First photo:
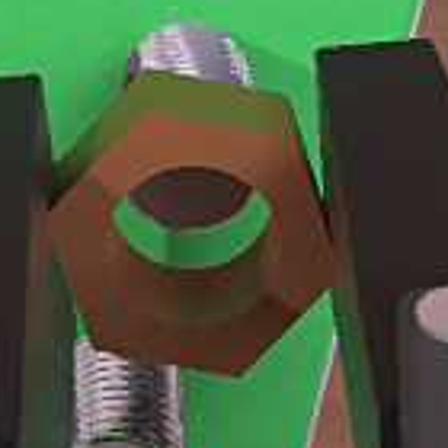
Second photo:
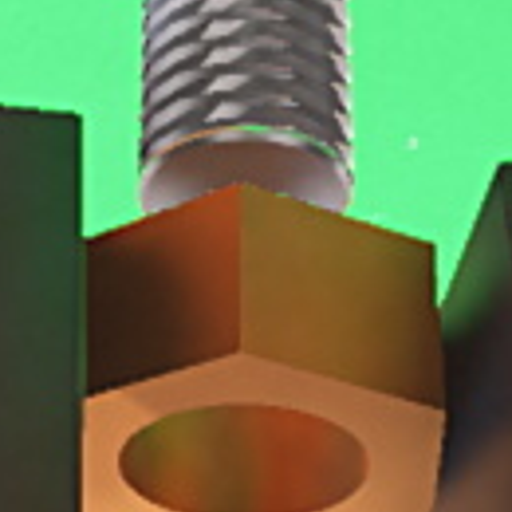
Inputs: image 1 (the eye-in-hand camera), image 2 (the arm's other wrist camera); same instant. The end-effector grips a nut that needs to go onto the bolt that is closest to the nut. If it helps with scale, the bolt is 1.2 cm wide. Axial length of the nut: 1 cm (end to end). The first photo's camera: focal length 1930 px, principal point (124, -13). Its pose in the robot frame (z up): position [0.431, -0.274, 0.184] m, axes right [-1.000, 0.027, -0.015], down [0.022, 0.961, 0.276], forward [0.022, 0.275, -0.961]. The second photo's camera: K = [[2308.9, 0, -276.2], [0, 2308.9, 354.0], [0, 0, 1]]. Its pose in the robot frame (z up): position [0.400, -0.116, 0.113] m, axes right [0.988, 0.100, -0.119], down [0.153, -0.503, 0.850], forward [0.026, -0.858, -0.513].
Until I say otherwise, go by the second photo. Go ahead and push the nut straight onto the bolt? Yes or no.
Yes. It's lined up and straight, so slide it straight on.
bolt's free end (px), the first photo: (190, 167)
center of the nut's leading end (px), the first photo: (191, 194)
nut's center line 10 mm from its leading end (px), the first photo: (193, 246)
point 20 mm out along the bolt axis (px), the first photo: (195, 270)
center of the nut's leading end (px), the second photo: (242, 299)
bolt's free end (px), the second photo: (243, 198)
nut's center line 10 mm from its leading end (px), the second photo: (242, 462)
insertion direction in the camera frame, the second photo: [0.12, -0.85, 0.51]
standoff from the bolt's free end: 6.4 mm
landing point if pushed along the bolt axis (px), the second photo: (242, 201)
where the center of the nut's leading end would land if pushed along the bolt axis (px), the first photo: (189, 164)
